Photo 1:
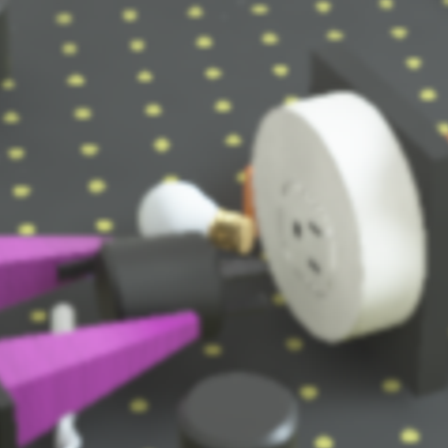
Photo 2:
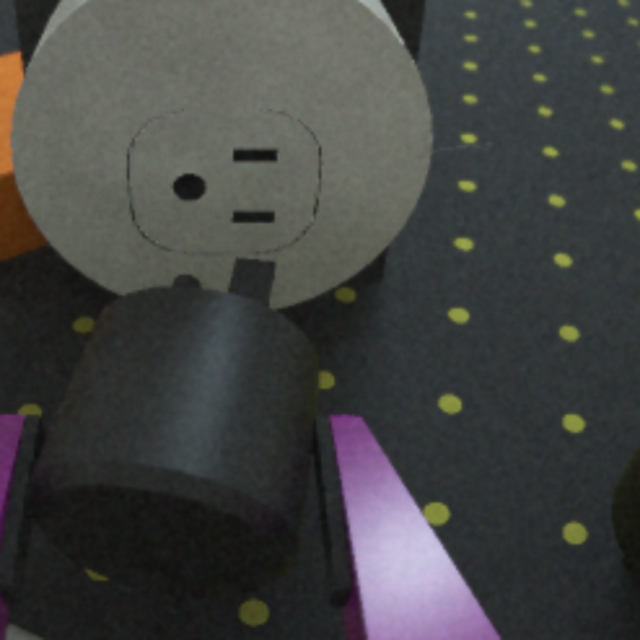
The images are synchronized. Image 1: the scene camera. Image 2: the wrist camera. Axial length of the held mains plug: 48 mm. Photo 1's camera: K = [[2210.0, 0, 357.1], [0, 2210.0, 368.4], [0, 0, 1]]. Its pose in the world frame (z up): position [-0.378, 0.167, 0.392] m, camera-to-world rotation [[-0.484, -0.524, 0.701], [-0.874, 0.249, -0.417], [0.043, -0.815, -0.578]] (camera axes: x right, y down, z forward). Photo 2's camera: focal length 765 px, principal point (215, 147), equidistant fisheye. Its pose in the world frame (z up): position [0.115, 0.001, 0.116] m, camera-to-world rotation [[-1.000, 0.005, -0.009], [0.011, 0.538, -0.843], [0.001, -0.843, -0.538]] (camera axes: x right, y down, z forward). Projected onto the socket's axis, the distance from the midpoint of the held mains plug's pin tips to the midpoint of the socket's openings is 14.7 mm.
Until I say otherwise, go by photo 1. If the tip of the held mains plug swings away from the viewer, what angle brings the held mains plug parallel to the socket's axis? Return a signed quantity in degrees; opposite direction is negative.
9
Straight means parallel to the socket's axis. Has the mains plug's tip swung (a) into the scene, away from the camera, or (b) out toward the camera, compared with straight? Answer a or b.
b
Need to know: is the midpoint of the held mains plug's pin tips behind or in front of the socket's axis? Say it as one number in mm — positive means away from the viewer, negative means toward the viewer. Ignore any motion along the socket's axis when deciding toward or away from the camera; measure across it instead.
5.8
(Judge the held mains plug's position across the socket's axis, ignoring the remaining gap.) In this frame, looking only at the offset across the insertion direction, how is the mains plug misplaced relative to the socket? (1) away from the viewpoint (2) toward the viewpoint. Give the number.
1
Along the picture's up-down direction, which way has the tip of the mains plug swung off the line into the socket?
Downward
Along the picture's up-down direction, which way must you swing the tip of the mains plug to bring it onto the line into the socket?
Upward
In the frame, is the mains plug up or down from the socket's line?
It's down from the line in the frame.
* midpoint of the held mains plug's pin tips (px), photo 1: (261, 276)
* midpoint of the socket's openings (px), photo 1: (306, 238)
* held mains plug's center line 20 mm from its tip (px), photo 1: (196, 285)
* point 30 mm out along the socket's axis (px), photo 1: (215, 261)
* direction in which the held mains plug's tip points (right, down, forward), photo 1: [0.95, -0.15, 0.28]
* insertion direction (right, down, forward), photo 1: [0.87, -0.25, 0.42]
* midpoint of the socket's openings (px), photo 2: (224, 187)
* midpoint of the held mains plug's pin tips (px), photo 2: (223, 287)
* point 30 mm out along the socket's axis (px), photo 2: (228, 312)
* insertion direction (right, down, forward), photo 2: [-0.01, -0.54, 0.84]
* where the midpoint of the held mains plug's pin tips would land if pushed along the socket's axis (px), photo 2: (221, 230)
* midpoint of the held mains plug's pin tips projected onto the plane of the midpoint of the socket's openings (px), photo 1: (304, 264)
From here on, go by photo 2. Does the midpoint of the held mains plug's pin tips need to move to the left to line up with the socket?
no
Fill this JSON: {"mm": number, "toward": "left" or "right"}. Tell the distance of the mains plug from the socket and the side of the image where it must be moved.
{"mm": 0.7, "toward": "right"}
